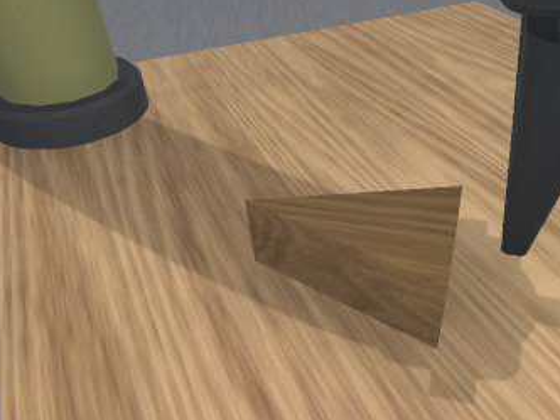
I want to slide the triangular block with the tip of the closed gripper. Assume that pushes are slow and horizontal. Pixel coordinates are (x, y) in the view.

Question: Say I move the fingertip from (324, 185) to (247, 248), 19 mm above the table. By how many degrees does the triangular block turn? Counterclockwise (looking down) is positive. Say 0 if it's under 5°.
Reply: 23
